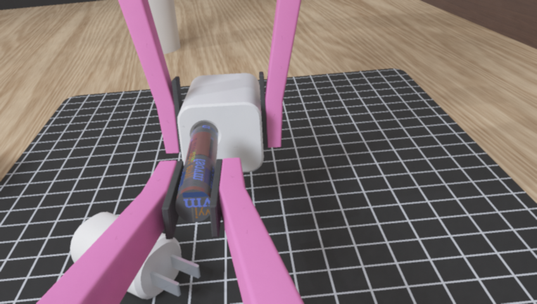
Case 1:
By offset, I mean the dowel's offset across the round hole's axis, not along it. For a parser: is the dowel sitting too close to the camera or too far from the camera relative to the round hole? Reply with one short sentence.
It is too close to the camera.

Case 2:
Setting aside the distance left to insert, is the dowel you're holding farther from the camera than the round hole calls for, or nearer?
Nearer

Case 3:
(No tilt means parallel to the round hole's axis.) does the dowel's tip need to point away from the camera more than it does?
no
